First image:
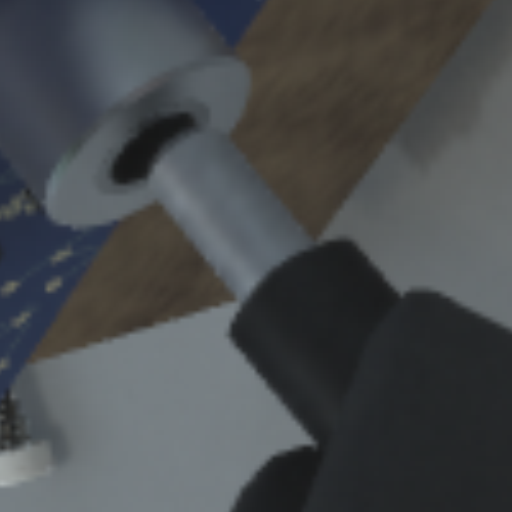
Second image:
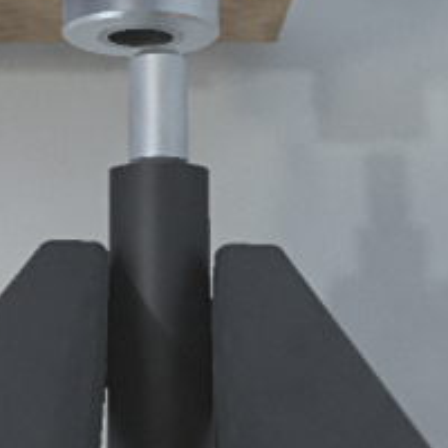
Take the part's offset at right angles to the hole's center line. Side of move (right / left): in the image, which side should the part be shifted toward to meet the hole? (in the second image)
Left

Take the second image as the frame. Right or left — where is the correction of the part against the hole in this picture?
Left
